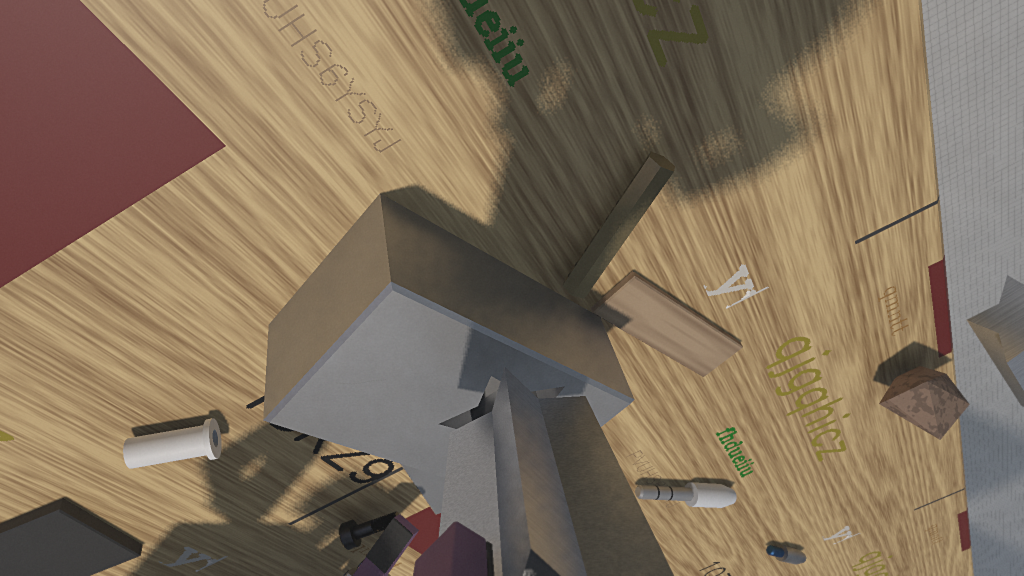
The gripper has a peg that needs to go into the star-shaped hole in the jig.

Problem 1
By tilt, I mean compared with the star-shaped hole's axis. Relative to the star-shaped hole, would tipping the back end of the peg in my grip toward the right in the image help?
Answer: Yes
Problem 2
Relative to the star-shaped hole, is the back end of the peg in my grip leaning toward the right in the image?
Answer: No
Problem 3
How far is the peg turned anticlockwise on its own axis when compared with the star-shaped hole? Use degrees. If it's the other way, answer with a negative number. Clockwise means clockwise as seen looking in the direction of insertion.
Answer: -1
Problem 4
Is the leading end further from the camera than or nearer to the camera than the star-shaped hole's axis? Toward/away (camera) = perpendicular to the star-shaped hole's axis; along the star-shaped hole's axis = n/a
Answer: nearer
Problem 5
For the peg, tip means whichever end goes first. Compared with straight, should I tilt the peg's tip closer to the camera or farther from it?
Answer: Closer to the camera.
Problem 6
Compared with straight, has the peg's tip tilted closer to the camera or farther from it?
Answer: Farther from the camera.
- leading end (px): (523, 435)
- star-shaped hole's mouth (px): (506, 417)
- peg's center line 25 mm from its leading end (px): (530, 472)
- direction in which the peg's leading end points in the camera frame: [-0.05, -0.15, 0.99]
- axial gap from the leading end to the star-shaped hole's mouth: 18.4 mm
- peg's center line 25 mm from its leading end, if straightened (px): (545, 517)
